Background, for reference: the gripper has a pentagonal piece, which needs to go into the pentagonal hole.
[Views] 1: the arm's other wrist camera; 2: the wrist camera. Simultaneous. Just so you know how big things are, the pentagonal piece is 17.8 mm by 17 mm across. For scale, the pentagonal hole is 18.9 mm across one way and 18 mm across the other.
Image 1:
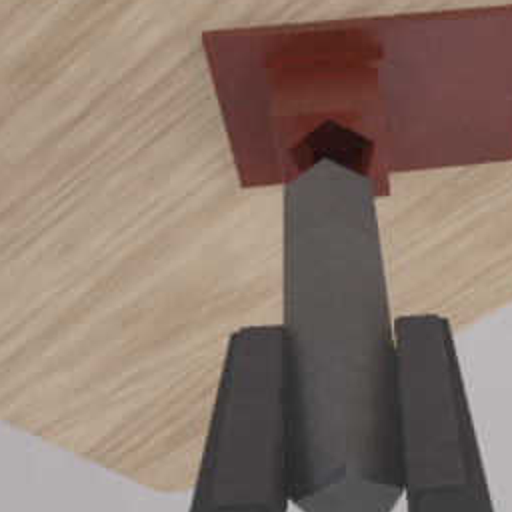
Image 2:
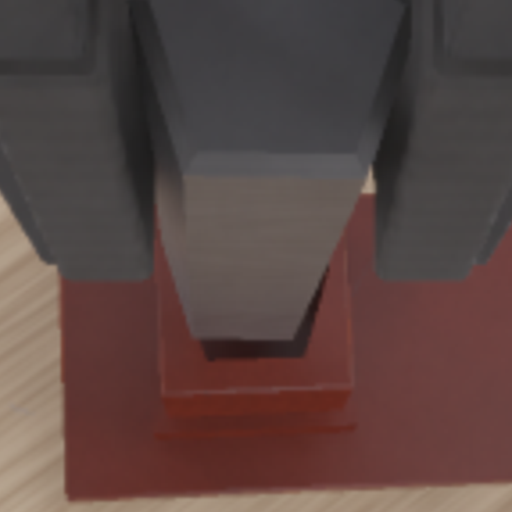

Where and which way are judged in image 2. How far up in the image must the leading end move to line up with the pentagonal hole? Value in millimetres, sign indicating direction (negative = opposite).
0.6
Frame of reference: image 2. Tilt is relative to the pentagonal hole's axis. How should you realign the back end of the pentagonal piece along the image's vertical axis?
Tilt it up
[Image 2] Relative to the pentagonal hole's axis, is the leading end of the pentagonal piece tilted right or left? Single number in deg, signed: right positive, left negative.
-1
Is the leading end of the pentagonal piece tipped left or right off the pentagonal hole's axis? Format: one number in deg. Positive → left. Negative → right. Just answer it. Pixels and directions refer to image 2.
1
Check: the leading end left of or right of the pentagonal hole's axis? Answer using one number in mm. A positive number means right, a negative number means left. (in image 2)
-1.3
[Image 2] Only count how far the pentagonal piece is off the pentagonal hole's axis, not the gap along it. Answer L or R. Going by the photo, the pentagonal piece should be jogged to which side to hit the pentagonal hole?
R
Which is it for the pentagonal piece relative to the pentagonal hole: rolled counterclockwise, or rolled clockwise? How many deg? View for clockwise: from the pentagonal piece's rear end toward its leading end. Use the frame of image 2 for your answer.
3° clockwise
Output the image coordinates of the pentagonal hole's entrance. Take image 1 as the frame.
(333, 158)
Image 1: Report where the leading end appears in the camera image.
(328, 191)
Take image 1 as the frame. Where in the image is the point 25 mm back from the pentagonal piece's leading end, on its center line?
(334, 279)
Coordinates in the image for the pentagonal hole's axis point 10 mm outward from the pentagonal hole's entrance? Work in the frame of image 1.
(334, 185)
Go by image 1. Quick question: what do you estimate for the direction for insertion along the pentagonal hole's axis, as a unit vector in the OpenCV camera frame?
[-0.13, -0.66, 0.74]
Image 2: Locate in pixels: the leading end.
(242, 272)
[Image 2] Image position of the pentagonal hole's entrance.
(253, 292)
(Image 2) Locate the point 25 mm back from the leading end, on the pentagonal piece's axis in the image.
(250, 219)
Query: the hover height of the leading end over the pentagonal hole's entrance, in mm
11.0
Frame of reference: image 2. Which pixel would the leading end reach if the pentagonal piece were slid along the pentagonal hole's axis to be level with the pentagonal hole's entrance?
(242, 297)
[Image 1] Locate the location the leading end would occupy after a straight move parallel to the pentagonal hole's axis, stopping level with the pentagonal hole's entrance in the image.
(327, 161)
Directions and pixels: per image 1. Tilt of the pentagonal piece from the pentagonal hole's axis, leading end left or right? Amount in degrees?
2° left
